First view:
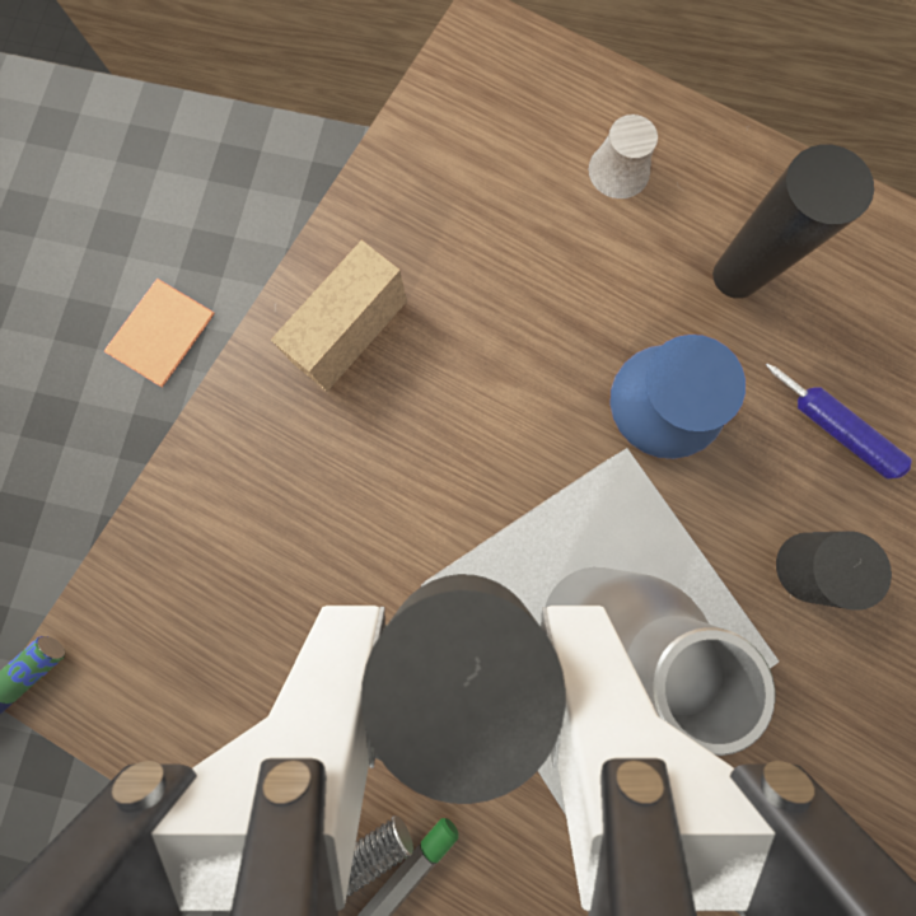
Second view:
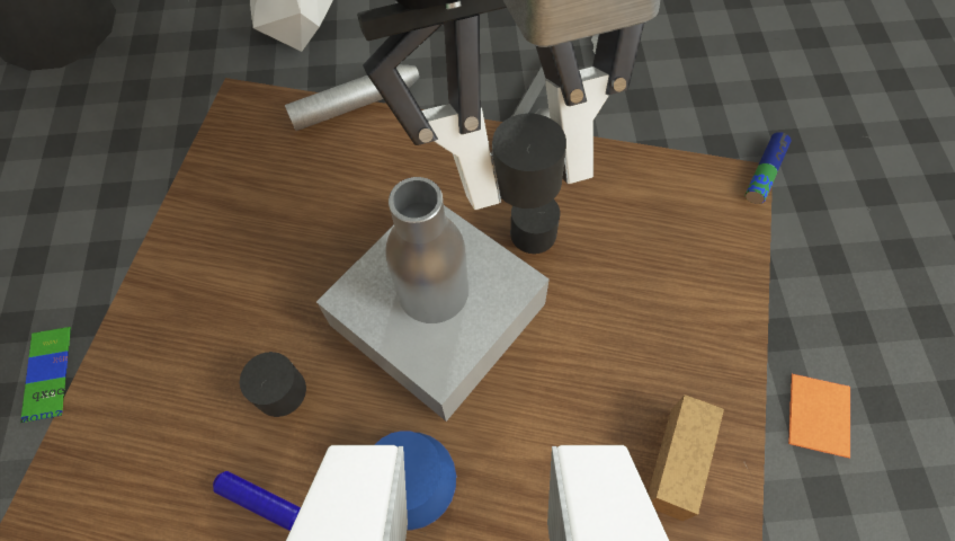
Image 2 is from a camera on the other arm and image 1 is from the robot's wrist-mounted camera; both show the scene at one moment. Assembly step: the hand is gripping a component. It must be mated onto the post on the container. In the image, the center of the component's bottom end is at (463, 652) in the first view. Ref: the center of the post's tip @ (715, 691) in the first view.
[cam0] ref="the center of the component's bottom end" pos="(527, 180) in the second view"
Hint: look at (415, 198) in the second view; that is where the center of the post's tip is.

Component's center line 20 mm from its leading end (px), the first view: (463, 691)
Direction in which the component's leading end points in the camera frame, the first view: [0.00, 0.11, 0.99]
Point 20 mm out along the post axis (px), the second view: (409, 165)
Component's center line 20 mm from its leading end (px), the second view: (529, 144)
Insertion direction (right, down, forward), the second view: [0.02, 0.45, 0.89]
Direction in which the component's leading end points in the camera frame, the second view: [0.04, 0.48, 0.87]
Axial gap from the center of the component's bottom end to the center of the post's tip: 1.7 mm
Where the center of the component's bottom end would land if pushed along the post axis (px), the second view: (527, 183)
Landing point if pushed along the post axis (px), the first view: (463, 650)

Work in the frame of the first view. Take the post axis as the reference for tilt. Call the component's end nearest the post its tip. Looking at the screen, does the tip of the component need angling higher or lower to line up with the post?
Lower

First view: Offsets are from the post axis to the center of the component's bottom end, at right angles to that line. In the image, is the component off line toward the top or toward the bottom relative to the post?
Toward the top

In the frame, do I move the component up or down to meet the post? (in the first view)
down
